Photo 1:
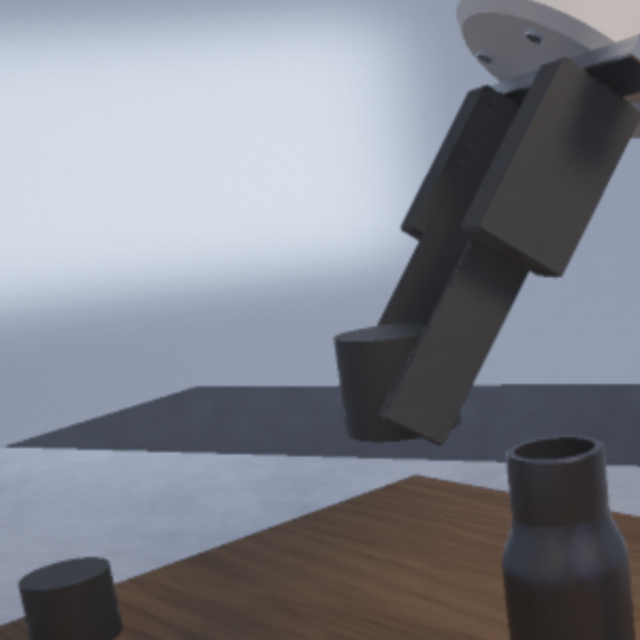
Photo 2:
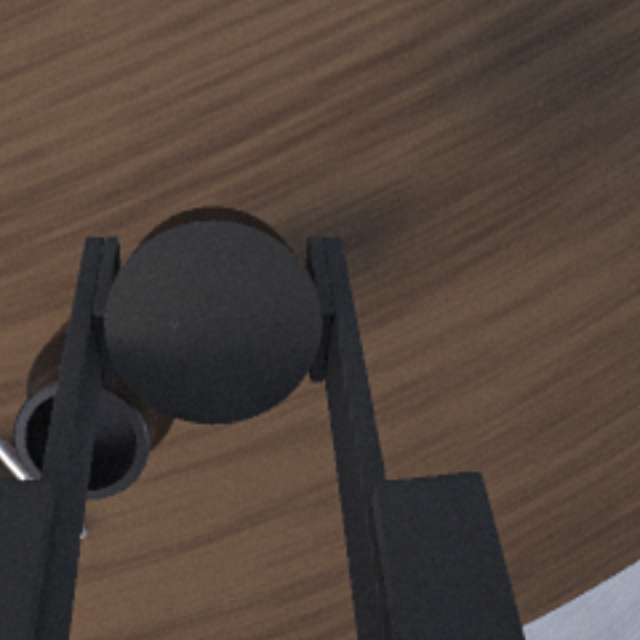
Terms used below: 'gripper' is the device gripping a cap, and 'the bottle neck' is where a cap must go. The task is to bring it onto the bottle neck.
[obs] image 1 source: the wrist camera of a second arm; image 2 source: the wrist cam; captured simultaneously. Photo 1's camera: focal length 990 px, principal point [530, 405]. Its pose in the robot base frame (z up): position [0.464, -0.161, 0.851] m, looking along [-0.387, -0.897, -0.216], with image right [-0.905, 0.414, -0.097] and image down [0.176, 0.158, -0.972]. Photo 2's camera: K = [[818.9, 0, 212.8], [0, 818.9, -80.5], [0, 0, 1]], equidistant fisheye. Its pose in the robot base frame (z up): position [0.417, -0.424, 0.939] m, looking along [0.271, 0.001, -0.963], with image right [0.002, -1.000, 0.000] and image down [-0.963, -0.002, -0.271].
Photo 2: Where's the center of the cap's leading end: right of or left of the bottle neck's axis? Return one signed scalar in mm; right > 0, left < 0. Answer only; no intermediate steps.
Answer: +15.5
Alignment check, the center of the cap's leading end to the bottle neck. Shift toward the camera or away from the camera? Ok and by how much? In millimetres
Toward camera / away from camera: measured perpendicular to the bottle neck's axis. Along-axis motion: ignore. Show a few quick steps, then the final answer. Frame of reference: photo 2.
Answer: Photo 2: leading end at [213, 292], bottle neck at [80, 442]
Photo 1: leading end at [404, 427], bottle neck at [554, 448]
Let g be the gap along the axis, d the offset away from photo 2's camera, and s the offset to the right in photo 2
s ≈ 15.5 mm
In photo 2 it looks -35.0 mm out along the axis: 0.39 g + 0.92 d - 0.11 s = -35.0
In photo 1 it looks 9.9 mm out along the axis: 0.97 g + 0.04 d + 0.26 s = 9.9
Solving: g = 7.7 mm, d = -39.4 mm
Answer: Away, 39.4 mm
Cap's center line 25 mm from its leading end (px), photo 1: [393, 339]
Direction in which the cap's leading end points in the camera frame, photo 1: [0.09, 0.97, 0.21]
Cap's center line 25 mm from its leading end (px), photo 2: [213, 322]
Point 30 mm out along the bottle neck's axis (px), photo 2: [52, 502]
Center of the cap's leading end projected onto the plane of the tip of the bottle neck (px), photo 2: [213, 285]
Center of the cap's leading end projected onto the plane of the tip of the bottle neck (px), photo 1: [408, 453]
